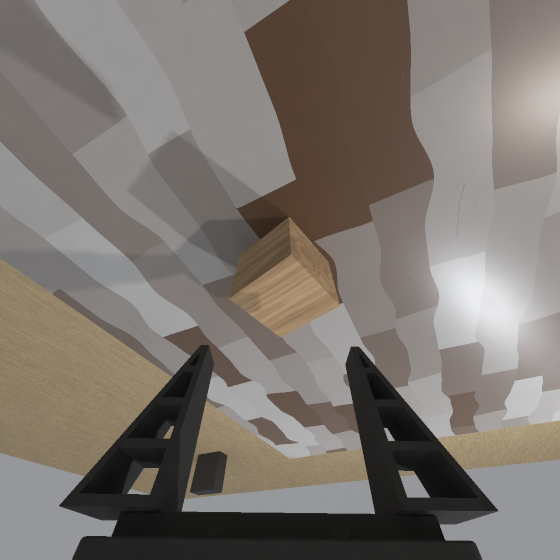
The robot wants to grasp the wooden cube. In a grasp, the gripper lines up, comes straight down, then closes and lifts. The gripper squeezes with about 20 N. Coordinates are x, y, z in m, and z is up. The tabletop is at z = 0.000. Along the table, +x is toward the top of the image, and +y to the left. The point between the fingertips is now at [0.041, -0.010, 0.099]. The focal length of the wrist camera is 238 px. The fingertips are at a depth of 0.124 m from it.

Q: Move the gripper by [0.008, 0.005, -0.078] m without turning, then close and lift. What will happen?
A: A finger hits the wooden cube on the way in.

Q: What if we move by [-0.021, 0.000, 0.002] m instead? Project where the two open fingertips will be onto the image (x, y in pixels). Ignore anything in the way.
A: [217, 378] and [342, 380]

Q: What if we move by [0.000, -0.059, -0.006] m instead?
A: [323, 345] and [455, 346]

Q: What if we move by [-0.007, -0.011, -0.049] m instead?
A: [245, 300] and [346, 301]

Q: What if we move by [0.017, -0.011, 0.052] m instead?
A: [199, 468] and [430, 470]

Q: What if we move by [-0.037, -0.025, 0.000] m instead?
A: [263, 389] and [378, 390]

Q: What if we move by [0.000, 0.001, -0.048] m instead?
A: [226, 293] and [331, 294]

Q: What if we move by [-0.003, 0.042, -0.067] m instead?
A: [177, 278] and [272, 279]

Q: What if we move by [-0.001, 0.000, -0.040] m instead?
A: [225, 302] and [334, 303]
